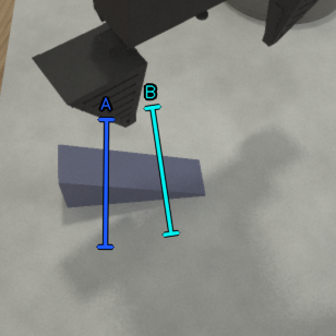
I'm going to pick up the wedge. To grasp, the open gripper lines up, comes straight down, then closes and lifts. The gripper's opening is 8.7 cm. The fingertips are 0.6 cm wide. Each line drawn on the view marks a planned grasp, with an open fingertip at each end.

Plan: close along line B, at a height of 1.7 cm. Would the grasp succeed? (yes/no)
no
